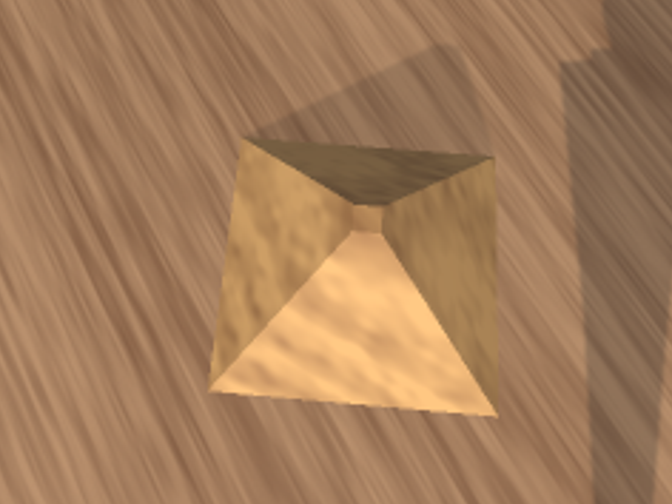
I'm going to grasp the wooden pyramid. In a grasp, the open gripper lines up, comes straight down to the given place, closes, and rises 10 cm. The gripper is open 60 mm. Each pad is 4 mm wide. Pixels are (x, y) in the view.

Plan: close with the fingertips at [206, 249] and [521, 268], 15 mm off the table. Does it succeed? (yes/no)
no
